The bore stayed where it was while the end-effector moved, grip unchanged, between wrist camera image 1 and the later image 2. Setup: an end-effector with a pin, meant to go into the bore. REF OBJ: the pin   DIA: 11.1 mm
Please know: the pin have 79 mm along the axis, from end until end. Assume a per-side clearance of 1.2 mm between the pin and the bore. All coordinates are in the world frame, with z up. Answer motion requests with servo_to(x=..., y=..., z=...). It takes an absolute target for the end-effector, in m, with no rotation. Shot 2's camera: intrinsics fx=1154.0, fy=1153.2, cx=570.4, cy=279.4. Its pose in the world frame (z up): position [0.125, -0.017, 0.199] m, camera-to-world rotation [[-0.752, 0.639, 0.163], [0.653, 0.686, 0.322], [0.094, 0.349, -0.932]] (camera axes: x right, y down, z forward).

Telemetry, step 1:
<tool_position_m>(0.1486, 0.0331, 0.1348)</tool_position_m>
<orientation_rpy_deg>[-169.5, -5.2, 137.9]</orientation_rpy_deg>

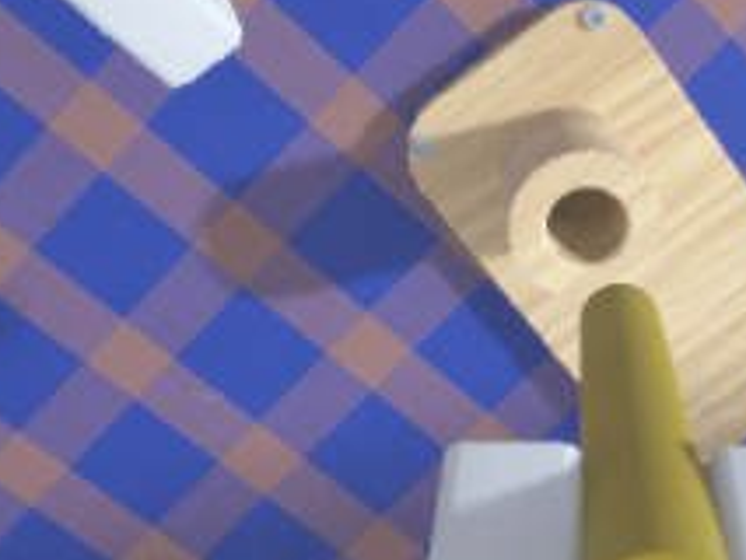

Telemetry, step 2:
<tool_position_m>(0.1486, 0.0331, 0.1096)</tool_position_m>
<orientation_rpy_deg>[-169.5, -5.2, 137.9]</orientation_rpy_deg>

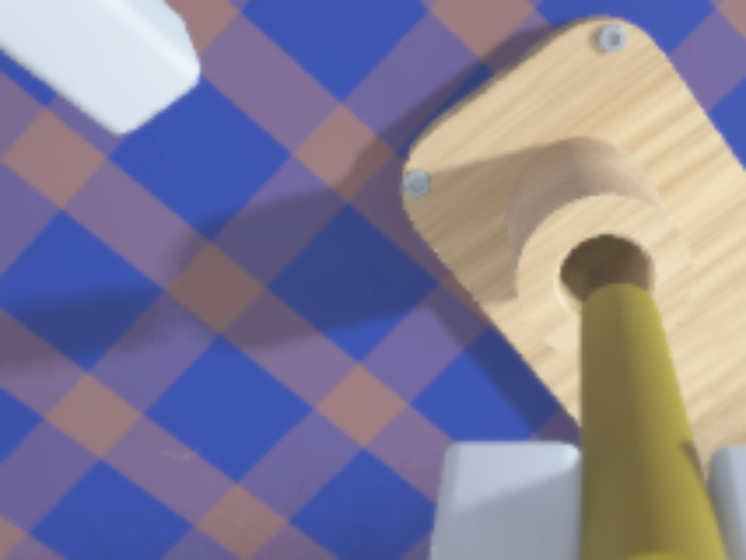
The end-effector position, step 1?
(0.1486, 0.0331, 0.1348)
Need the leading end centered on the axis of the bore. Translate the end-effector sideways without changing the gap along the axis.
servo_to(x=0.1480, y=0.0317, z=0.1096)
